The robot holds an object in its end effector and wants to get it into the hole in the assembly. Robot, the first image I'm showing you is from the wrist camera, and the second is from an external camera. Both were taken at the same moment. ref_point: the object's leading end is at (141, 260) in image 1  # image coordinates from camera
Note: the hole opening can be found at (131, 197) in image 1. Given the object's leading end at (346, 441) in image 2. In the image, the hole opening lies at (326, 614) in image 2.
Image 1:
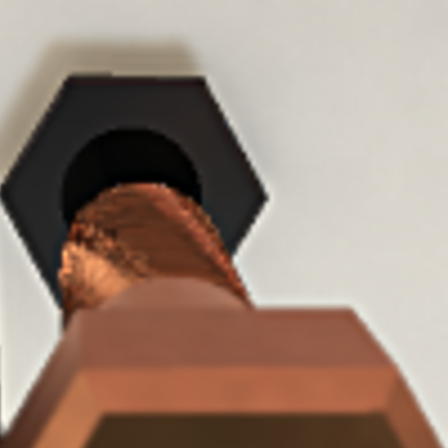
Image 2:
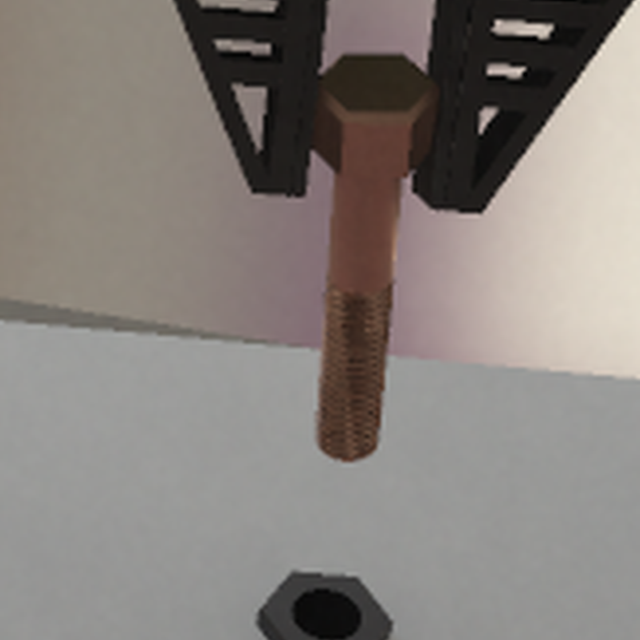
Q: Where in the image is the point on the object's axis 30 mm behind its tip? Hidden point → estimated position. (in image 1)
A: (178, 407)

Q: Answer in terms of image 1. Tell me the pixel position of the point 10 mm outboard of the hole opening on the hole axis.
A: (121, 219)

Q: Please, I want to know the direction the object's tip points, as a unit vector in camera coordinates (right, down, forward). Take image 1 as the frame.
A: [-0.08, -0.01, 1.00]

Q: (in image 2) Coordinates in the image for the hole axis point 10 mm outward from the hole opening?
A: (338, 562)

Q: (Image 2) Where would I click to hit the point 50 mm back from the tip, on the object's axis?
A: (374, 104)

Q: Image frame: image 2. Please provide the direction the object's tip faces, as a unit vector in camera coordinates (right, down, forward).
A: [0.03, 0.69, 0.73]

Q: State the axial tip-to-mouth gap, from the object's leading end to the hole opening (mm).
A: 32 mm

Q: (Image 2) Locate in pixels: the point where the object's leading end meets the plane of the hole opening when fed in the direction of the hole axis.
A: (309, 619)

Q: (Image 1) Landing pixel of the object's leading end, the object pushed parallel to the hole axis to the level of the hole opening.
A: (166, 180)

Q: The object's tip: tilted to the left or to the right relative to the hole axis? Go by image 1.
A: Left

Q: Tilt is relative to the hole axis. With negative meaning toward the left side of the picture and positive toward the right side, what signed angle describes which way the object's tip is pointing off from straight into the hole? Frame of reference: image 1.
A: -5.4°

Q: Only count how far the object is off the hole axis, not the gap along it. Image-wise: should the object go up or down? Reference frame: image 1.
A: Down

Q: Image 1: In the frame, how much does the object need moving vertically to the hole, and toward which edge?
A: 1 mm, toward the bottom edge
